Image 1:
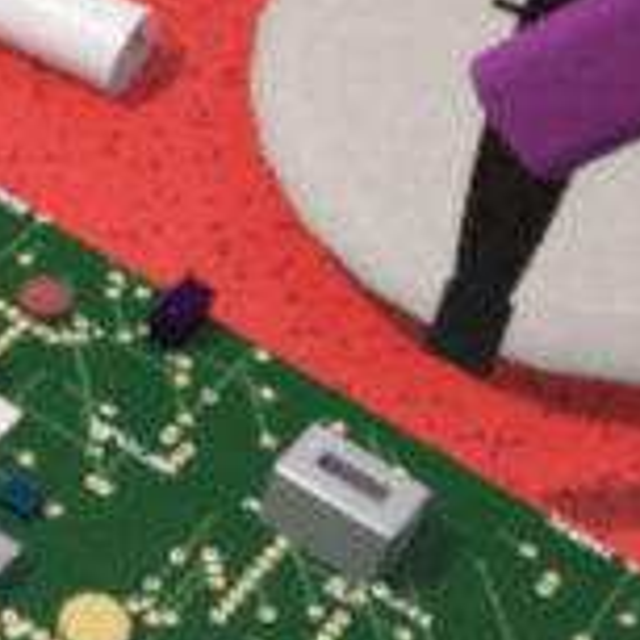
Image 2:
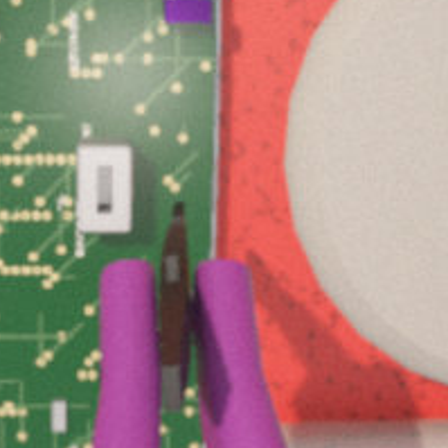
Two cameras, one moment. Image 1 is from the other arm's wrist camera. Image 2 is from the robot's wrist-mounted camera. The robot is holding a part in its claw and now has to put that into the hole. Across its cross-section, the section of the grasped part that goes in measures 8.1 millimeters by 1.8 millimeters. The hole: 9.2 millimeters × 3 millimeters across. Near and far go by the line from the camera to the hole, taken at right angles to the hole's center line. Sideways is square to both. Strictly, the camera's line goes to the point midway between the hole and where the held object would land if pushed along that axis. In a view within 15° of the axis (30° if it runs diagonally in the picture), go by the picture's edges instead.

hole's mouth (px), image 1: [353, 477]
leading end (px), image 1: [457, 361]
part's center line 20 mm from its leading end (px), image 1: [497, 245]
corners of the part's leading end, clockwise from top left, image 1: [430, 342], [491, 371], [485, 381], [424, 352]
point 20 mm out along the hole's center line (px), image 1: [398, 359]
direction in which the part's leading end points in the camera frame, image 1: [-0.05, 0.68, 0.73]
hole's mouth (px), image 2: [104, 189]
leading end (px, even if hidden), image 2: [180, 224]
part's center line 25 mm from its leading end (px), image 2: [178, 262]
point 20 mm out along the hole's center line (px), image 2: [107, 215]
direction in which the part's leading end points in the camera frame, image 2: [0.11, -0.22, 0.97]
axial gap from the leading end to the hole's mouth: 12.3 mm
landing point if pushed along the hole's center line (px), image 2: [173, 207]
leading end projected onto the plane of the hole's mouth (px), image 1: [429, 432]

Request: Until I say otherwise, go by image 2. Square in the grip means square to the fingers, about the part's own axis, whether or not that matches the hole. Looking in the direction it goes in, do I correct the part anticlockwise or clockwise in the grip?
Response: clockwise

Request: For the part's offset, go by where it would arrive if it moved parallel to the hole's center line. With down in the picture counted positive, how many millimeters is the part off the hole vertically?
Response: 3.4 mm

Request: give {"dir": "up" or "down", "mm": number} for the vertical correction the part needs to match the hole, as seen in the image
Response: {"dir": "up", "mm": 3.4}

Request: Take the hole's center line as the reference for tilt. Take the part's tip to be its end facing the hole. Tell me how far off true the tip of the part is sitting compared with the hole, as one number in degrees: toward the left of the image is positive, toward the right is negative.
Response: -6°

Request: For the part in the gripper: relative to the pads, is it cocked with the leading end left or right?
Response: right

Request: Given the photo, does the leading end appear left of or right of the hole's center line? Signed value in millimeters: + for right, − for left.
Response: 12.8

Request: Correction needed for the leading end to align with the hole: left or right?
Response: left

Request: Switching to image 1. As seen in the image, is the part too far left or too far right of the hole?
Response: Too far right

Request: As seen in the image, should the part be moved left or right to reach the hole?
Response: Left
